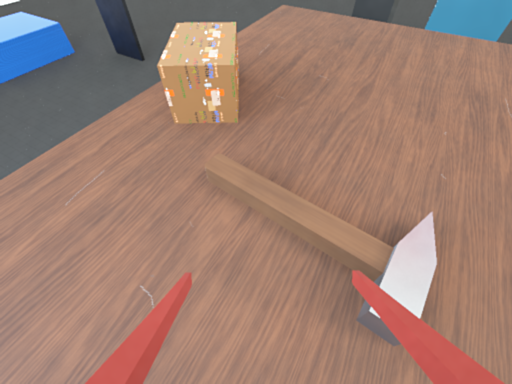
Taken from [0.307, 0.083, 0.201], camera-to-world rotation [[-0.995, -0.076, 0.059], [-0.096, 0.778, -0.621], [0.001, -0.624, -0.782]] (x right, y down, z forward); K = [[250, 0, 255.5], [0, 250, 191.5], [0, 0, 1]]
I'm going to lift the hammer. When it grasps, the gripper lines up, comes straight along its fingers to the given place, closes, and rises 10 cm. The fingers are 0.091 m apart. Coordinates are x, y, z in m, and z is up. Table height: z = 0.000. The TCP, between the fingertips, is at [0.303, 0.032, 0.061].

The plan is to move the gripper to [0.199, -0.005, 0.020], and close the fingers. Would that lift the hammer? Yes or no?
No

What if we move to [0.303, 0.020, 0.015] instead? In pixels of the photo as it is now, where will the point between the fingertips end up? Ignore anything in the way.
[269, 282]

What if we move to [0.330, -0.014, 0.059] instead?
[236, 208]
